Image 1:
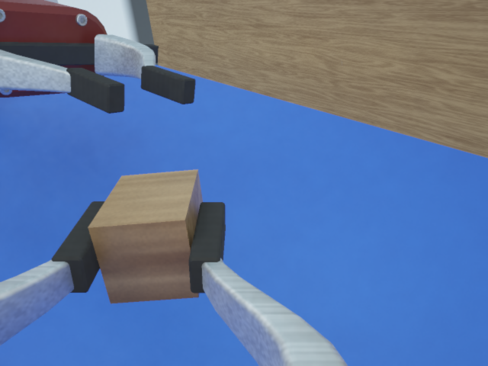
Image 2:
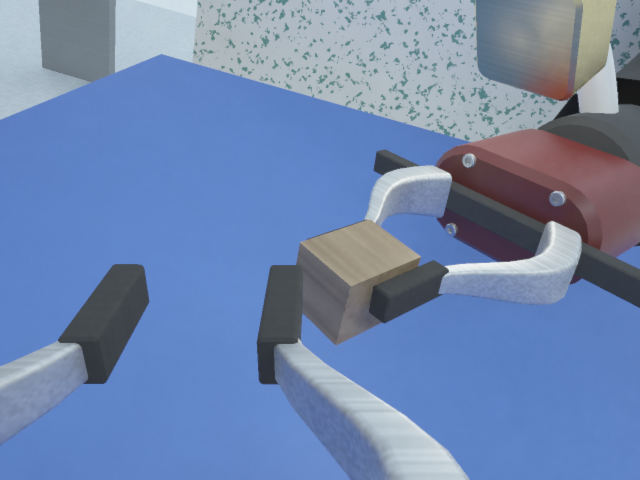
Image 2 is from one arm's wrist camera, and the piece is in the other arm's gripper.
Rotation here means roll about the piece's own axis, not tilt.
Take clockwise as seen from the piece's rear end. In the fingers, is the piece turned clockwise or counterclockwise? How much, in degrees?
Counterclockwise, 5°
